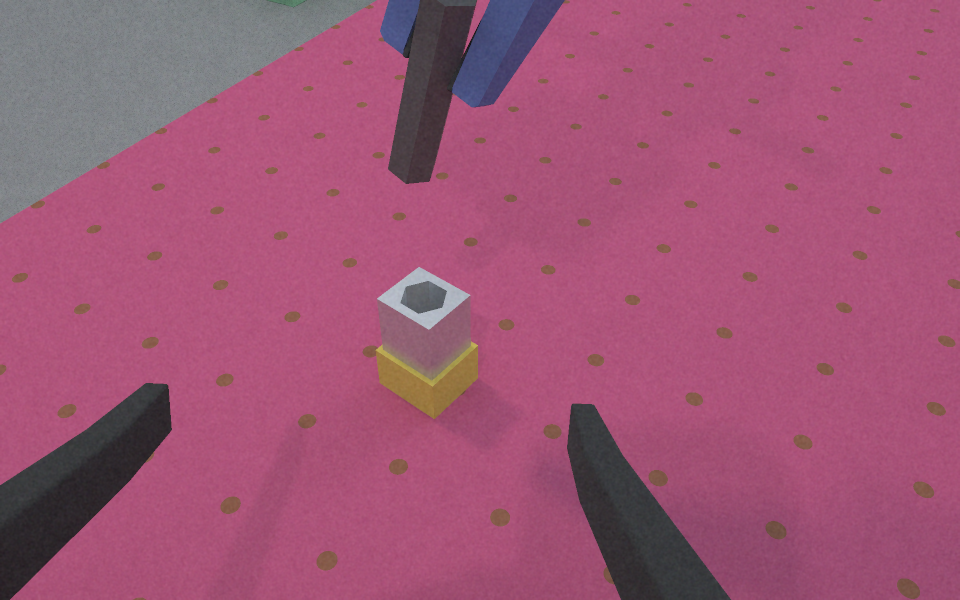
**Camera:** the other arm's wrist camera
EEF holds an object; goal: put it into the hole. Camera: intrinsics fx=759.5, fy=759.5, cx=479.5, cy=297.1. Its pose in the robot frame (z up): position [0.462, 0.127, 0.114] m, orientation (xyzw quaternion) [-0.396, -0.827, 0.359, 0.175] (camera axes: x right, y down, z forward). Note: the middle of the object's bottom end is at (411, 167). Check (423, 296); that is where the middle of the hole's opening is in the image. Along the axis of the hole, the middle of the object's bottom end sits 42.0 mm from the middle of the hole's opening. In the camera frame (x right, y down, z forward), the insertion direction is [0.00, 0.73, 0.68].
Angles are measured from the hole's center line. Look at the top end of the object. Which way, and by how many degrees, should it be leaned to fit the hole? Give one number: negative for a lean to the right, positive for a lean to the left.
+12°
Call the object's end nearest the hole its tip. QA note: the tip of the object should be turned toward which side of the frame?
Right
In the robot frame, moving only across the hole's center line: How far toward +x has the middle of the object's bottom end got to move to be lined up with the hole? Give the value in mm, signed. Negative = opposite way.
-1
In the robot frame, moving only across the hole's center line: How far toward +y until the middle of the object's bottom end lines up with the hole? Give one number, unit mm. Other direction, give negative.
0
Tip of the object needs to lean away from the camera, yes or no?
No
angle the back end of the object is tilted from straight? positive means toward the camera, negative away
+13°
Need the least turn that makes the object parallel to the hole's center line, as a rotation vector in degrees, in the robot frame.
[17, 0, 0]
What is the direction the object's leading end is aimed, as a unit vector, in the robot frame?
[-0.01, -0.30, -0.96]
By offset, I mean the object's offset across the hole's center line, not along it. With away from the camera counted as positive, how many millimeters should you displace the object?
1 mm
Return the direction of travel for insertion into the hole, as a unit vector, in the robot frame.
[0.00, 0.00, -1.00]
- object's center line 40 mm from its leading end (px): (444, 18)
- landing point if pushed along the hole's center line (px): (420, 299)
